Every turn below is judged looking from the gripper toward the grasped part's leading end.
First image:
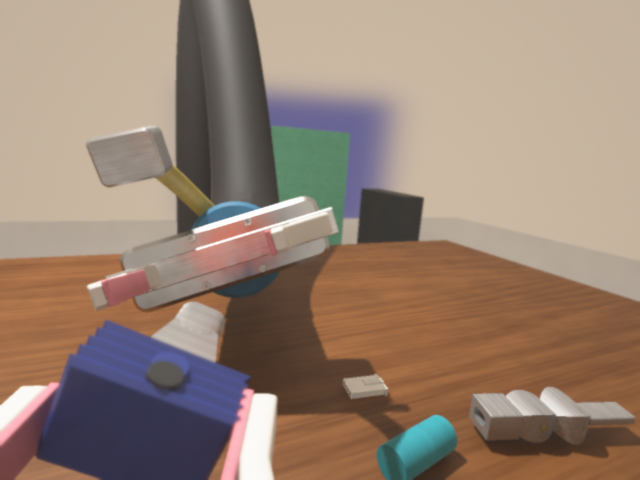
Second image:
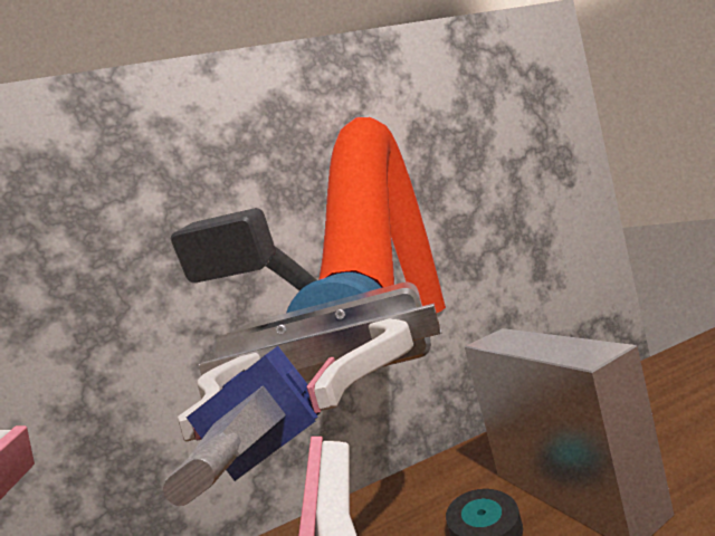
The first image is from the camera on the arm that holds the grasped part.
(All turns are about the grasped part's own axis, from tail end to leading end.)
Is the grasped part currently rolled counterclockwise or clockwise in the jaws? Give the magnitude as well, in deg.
22.9° clockwise
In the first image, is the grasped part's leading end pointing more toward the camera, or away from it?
away
